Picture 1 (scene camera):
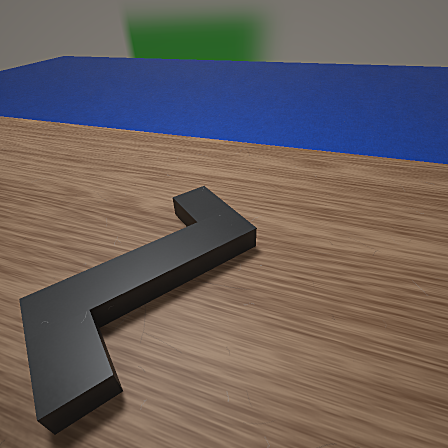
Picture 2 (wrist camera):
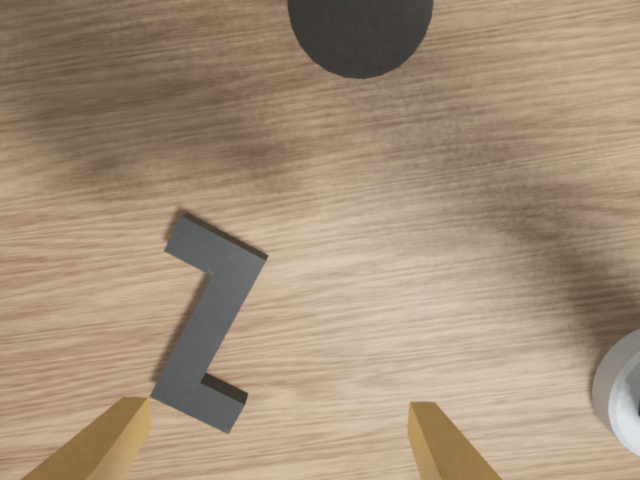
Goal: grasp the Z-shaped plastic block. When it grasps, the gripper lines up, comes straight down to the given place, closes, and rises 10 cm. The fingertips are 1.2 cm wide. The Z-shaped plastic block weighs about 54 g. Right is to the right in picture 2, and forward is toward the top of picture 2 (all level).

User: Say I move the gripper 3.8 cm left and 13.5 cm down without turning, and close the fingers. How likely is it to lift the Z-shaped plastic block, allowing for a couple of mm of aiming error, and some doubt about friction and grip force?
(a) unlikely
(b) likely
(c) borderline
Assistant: c

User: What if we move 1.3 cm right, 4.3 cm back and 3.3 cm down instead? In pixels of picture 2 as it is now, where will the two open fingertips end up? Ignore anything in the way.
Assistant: (222, 461) and (420, 464)
